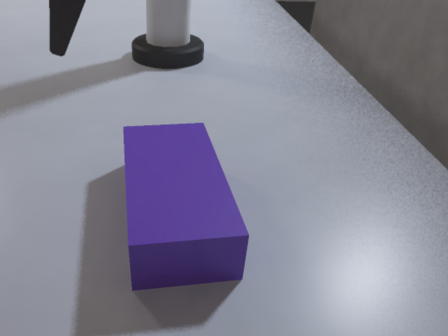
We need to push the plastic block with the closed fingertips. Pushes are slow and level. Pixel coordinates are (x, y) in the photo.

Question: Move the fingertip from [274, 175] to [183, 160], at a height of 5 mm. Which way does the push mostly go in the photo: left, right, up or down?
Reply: left

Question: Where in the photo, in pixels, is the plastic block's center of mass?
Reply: [174, 191]

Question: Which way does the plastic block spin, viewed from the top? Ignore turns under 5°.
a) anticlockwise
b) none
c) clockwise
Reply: a
